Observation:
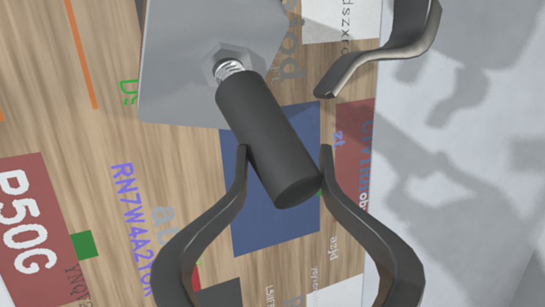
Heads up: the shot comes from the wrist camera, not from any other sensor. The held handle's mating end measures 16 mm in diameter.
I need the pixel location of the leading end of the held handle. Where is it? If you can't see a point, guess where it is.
x=228, y=72
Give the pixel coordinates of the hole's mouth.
x=228, y=70
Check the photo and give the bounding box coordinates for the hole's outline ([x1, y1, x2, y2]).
[212, 57, 244, 82]
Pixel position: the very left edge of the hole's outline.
x=212, y=73
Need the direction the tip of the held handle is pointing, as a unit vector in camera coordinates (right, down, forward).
[-0.44, -0.75, 0.50]
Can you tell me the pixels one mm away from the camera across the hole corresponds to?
1.5
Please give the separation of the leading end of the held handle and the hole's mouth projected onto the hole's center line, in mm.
6
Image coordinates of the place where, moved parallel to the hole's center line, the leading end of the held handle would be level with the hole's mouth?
x=227, y=65
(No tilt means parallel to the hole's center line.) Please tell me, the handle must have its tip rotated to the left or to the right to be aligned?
To the right.
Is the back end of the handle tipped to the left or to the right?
right
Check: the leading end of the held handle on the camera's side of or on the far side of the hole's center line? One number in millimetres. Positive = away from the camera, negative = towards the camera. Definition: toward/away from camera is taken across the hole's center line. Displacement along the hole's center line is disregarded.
-3
